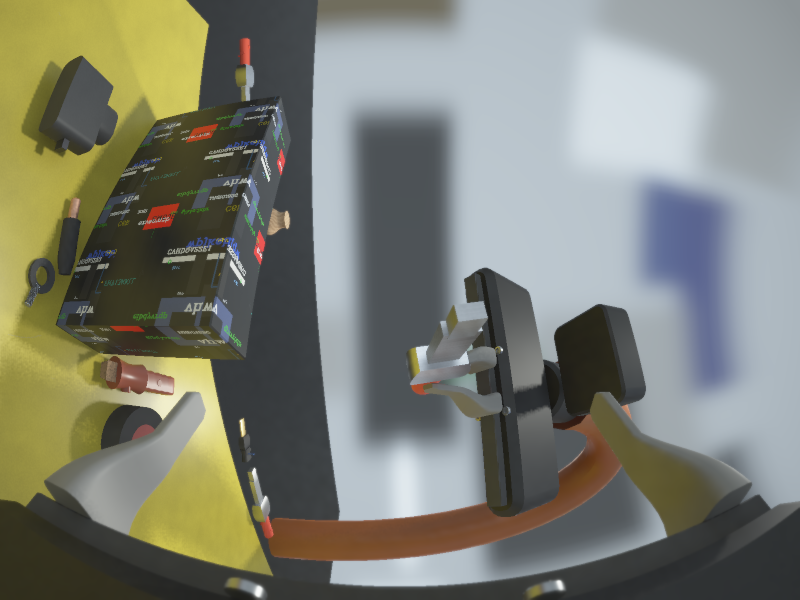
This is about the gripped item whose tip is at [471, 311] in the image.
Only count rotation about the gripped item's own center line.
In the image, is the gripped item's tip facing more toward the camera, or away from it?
Toward

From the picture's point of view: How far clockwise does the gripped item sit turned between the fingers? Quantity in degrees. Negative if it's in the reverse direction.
-7
